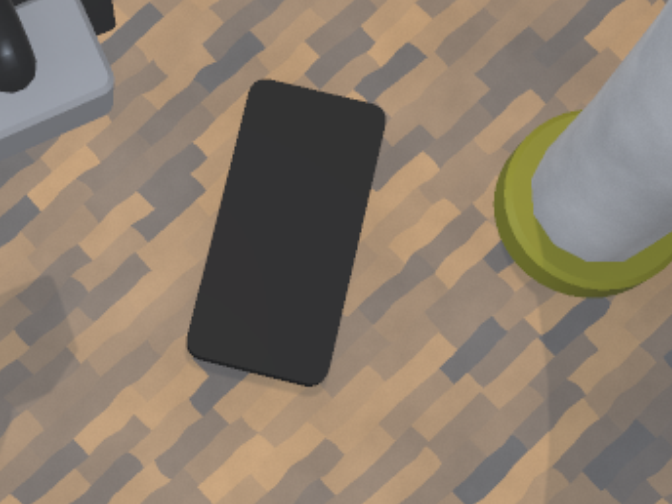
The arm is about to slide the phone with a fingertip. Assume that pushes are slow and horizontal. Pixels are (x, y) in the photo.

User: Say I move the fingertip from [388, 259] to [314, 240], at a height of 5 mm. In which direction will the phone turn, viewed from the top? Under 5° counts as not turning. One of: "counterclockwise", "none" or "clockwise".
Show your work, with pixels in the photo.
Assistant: In the photo, it goes mostly left.
The center of mass is at [287, 230].
The push's line passes through the center of mass.
Pushing left, through the center of mass, slides it with almost no turn.
Answer: none
